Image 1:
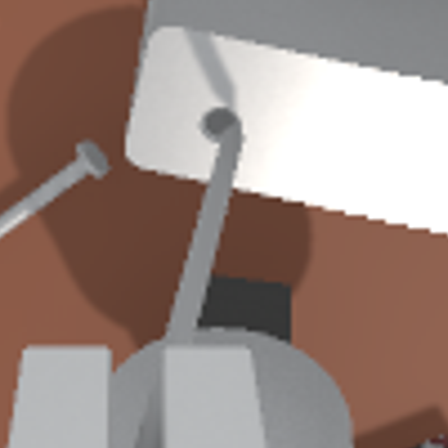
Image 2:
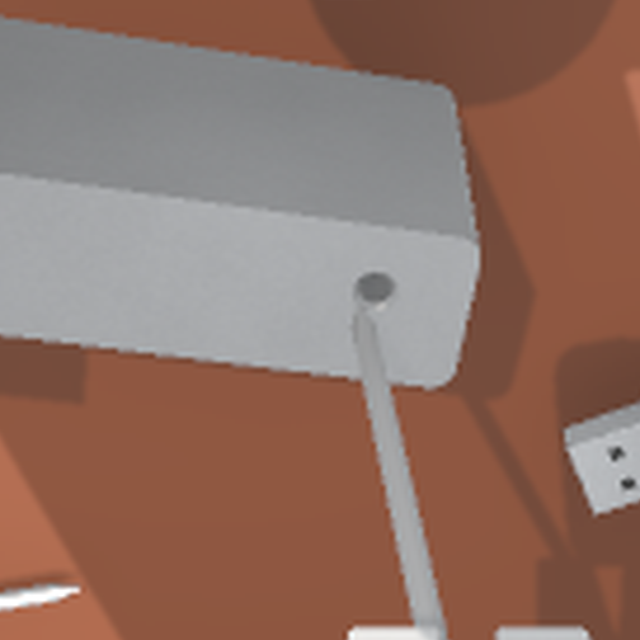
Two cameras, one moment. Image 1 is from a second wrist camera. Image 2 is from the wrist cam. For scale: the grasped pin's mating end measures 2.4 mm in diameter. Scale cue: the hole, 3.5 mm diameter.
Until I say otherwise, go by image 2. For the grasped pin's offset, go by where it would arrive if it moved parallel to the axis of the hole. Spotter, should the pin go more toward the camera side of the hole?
Yes
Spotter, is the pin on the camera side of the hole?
No
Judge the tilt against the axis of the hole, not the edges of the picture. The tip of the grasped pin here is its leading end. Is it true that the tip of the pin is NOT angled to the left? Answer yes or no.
no
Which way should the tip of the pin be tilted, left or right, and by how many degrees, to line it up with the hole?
Right, 5 degrees
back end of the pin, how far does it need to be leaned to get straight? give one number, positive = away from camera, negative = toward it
-3°
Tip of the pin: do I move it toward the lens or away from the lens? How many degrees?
Away from the lens, 3°
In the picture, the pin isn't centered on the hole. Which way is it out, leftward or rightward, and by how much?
Leftward, 2 mm
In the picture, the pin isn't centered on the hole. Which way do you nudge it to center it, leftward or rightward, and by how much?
Rightward, 2 mm
